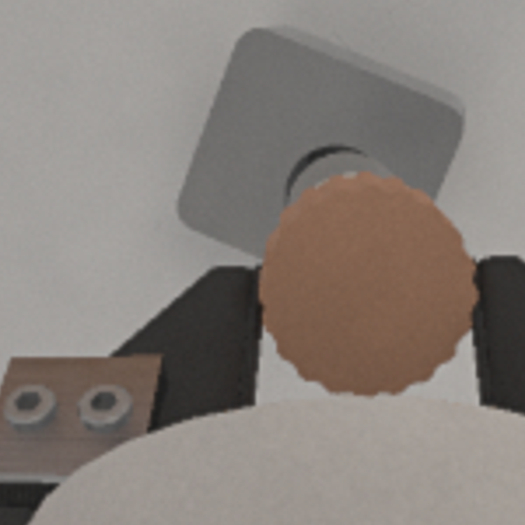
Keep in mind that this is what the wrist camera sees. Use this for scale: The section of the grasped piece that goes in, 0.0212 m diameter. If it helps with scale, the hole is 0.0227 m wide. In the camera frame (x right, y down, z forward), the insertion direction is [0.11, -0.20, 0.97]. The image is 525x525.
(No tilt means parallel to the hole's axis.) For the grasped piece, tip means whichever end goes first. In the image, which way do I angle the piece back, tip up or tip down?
Tip up
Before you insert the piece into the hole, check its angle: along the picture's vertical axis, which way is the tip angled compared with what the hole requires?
Down
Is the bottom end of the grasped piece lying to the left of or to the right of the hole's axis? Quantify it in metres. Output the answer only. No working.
right, 0.0057 m
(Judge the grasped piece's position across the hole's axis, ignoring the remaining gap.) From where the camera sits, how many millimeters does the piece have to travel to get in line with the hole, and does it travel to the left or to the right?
5.7 mm, to the left
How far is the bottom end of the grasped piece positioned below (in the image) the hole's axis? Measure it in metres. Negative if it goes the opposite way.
-0.0038
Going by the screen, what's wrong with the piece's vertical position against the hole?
It's high
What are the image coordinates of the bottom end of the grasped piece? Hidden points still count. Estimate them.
[345, 210]
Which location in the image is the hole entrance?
[337, 198]
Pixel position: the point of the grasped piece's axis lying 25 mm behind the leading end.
[352, 235]
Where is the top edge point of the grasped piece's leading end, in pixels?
[345, 157]
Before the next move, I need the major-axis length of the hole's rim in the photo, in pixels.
107 px
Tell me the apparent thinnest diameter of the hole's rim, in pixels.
103 px
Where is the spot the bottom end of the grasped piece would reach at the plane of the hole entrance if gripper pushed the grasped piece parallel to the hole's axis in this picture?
[363, 181]
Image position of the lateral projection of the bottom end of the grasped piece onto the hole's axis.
[314, 229]
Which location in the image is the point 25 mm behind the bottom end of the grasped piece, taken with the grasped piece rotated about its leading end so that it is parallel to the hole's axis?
[326, 241]
